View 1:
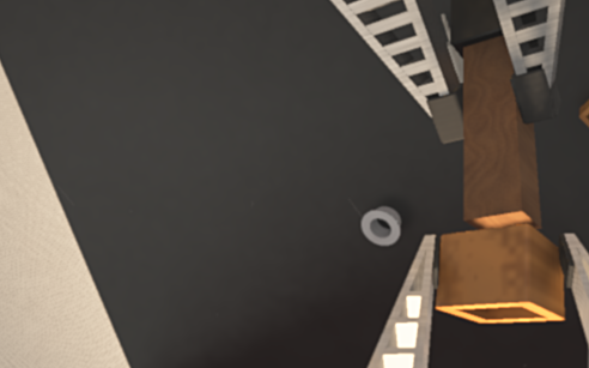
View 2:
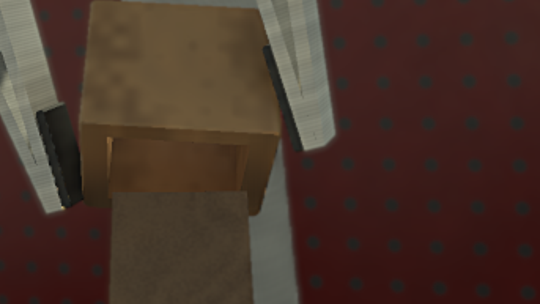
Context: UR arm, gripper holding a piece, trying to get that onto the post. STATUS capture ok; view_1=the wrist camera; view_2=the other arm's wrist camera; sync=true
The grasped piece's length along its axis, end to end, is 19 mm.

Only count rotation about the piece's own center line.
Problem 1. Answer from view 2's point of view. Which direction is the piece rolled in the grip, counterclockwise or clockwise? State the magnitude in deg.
clockwise, 29.1 deg
